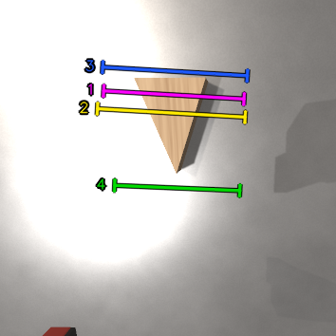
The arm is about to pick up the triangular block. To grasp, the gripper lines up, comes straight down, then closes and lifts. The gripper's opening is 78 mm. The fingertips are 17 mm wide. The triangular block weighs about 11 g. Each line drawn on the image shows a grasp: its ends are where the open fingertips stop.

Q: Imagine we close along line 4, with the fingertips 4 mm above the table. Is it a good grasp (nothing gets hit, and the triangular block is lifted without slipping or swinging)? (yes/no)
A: no
